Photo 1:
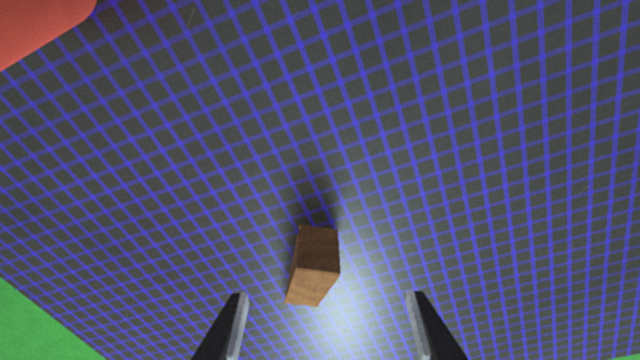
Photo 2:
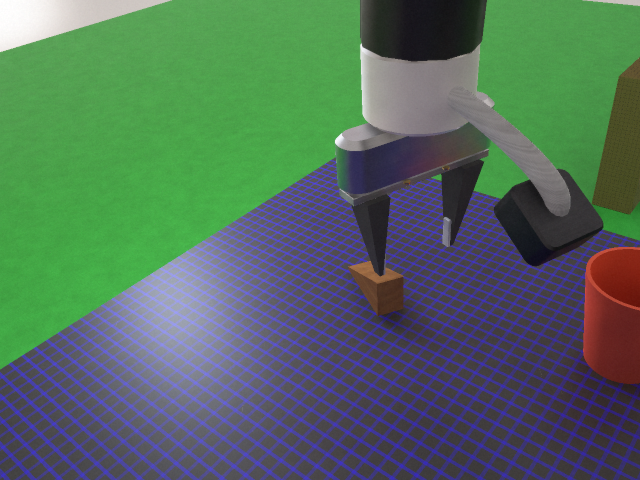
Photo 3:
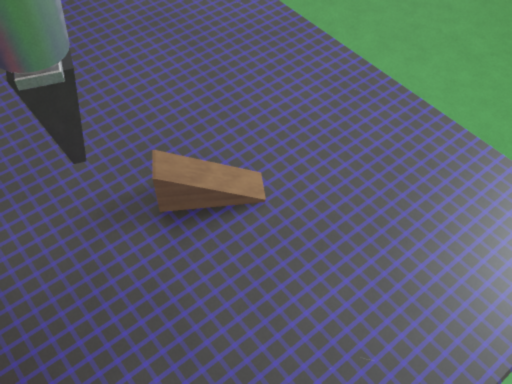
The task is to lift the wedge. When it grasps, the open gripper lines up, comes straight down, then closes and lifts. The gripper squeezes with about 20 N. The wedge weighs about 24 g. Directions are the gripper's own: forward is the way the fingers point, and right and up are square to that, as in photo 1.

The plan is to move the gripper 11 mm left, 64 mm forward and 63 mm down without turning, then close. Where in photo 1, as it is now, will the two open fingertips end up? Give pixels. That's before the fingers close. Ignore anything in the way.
(261, 279) and (356, 278)

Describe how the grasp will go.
It's held firmly, and lifts cleanly.

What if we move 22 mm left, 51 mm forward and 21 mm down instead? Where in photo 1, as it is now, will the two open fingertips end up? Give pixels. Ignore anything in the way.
(229, 244) and (340, 243)
